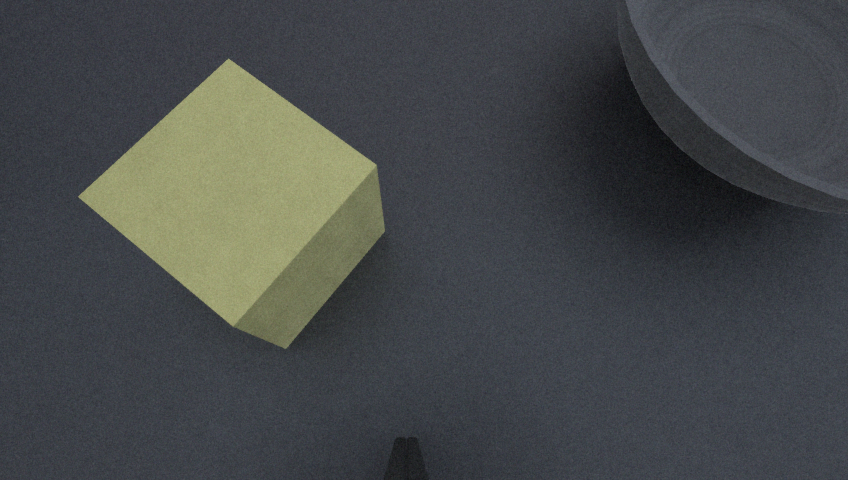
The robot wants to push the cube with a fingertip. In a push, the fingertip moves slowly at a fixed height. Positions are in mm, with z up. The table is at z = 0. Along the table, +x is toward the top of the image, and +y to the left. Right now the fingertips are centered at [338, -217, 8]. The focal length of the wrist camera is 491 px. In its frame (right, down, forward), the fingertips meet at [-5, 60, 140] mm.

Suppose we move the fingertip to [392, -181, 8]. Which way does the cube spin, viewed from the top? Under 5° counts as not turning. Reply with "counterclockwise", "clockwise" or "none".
none
